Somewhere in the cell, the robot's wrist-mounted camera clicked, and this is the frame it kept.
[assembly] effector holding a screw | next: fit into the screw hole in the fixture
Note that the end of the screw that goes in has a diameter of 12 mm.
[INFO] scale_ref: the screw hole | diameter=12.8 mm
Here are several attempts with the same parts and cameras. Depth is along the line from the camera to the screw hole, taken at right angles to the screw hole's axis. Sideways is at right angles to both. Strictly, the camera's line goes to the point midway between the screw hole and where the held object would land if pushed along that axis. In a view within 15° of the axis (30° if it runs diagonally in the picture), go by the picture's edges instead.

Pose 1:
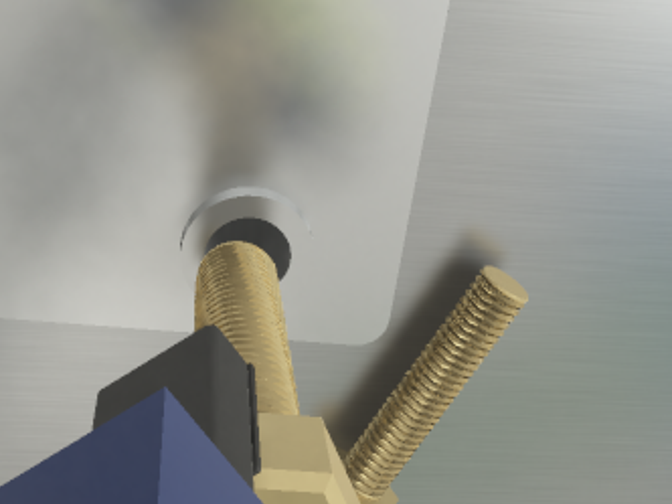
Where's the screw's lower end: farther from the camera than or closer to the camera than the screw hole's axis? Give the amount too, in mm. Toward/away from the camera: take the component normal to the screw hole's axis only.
Farther, 1.4 mm
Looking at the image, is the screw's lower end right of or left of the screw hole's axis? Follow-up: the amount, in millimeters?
Left, 1.9 mm
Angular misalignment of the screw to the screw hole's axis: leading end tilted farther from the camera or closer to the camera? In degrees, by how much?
Farther, 8°
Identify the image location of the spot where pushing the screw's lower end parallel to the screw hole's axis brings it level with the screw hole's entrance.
(235,266)
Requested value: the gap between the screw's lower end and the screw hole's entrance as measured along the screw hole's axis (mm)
3.5 mm

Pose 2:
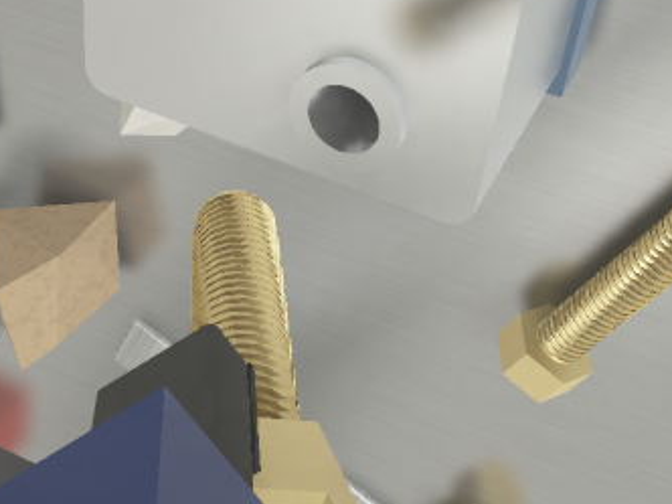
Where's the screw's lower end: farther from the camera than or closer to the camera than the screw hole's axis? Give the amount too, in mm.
Farther, 2.8 mm
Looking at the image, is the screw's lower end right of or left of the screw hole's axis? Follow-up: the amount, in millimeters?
Left, 1.9 mm
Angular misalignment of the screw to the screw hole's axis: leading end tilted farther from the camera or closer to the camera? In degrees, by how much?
Farther, 28°
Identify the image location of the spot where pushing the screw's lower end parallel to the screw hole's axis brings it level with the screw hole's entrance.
(326,121)
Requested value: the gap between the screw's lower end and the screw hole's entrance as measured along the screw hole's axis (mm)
30.7 mm

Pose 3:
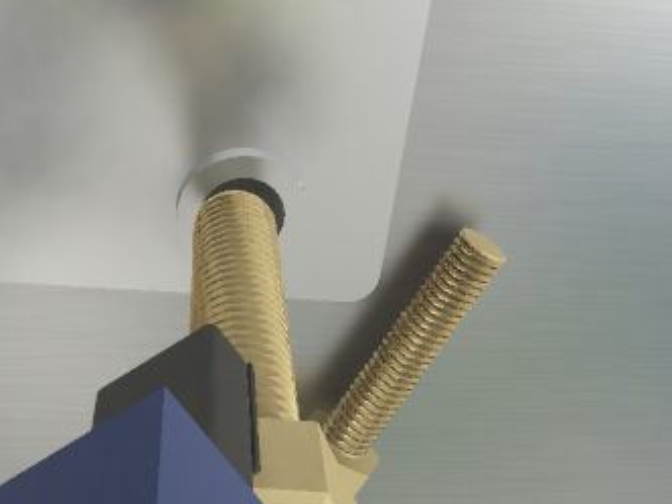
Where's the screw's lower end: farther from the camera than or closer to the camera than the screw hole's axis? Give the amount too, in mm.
Closer, 2.8 mm
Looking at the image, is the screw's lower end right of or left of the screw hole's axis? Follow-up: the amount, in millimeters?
Left, 1.4 mm
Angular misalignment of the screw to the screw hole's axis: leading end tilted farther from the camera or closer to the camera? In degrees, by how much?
Farther, 1°
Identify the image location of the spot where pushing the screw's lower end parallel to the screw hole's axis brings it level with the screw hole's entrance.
(230,201)
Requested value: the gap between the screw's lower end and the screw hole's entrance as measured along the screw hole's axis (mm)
8.1 mm

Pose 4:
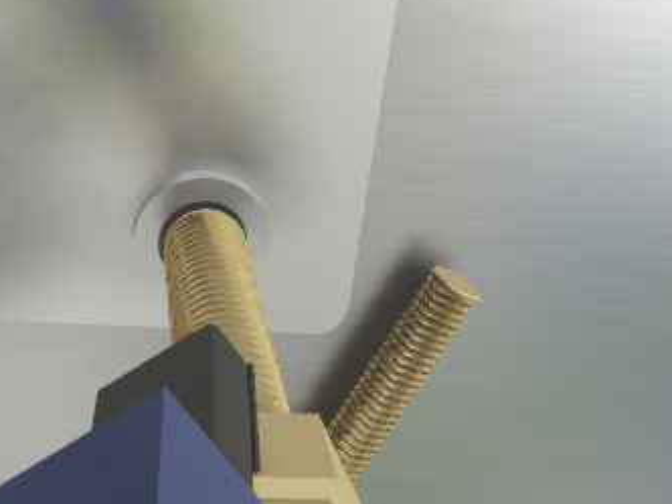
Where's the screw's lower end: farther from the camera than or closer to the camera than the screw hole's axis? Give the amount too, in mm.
Farther, 0.4 mm
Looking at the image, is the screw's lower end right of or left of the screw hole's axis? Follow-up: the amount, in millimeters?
Right, 0.2 mm
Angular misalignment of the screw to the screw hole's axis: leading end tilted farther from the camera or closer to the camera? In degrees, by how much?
0°
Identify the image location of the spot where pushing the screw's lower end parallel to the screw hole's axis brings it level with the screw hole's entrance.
(204,244)
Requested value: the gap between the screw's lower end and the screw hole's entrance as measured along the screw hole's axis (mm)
0.2 mm

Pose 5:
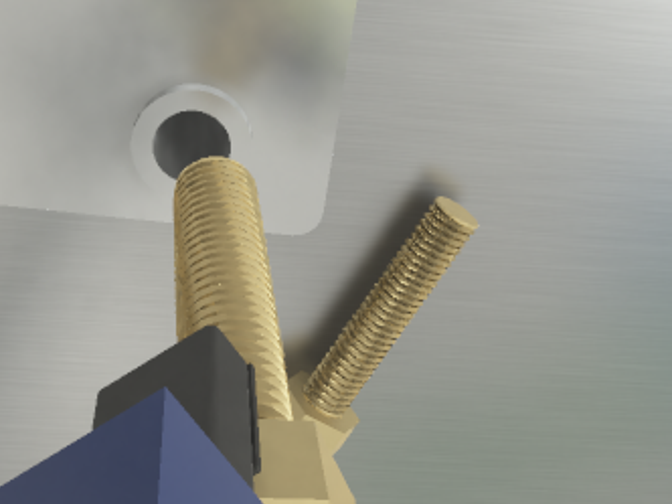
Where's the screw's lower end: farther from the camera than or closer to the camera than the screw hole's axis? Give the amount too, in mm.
Closer, 4.0 mm
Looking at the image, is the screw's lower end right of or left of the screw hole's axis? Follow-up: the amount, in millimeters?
Right, 4.1 mm
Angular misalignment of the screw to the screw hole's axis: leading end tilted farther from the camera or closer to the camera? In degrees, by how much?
Closer, 6°
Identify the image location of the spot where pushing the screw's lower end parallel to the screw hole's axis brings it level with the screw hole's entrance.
(218,126)
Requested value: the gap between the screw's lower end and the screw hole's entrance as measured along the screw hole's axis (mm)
26.8 mm

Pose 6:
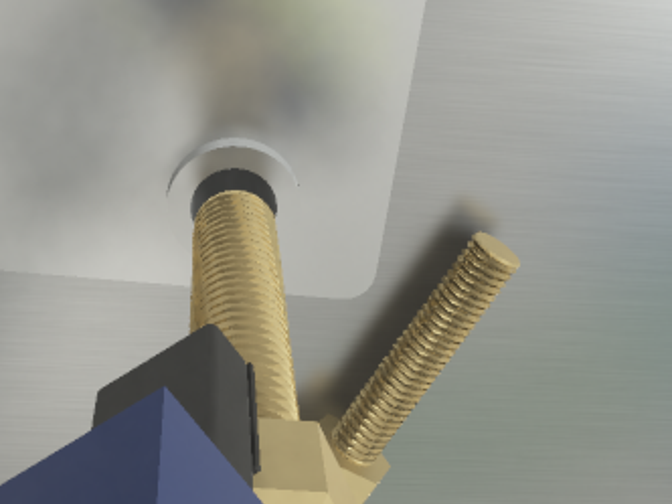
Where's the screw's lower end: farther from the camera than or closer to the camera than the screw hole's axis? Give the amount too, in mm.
0.0 mm
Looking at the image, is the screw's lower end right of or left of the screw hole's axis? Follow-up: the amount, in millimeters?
0.0 mm
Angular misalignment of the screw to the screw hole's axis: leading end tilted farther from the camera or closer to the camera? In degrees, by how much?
0°
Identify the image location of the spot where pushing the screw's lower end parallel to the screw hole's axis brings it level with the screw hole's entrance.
(233,208)
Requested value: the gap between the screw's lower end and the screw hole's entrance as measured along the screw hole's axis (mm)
6.0 mm

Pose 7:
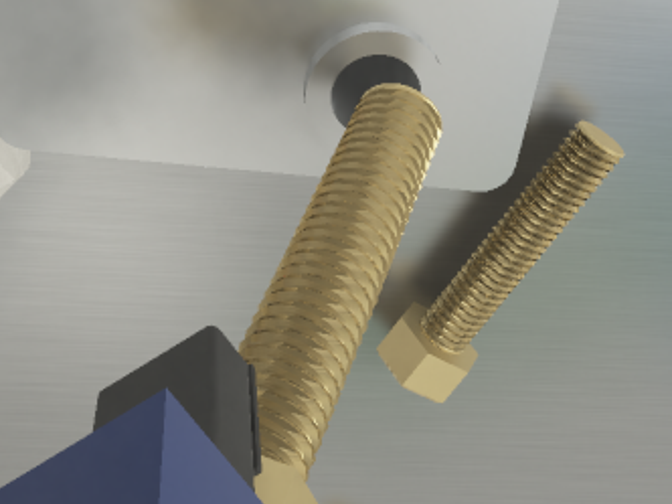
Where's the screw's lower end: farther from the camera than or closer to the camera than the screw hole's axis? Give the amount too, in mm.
Closer, 0.7 mm
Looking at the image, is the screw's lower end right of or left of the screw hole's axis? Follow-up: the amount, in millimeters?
Right, 2.3 mm
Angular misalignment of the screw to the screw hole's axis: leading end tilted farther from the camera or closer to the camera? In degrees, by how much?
Closer, 7°
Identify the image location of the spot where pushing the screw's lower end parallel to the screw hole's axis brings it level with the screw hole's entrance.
(390,87)
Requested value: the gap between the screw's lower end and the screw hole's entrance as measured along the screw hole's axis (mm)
9.1 mm

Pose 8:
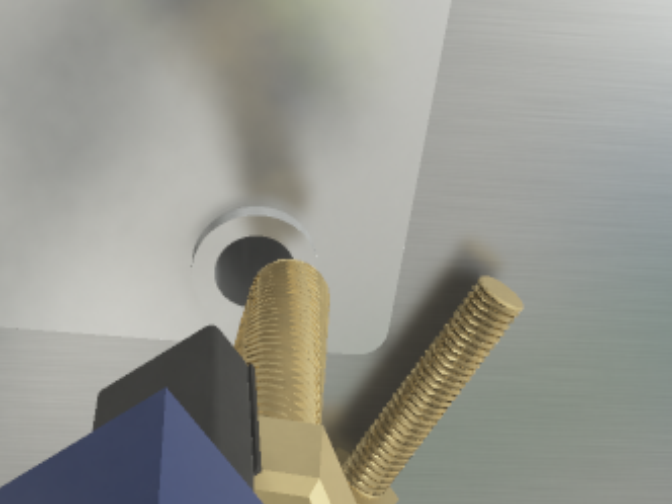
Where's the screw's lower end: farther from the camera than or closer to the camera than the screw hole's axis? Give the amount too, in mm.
Closer, 2.5 mm
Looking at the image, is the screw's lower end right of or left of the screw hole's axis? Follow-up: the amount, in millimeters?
Right, 4.8 mm
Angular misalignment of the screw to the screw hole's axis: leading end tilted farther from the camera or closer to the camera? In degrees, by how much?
Farther, 11°
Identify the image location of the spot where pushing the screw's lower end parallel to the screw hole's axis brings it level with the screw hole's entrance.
(284,254)
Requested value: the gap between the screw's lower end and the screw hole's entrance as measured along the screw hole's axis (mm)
12.8 mm
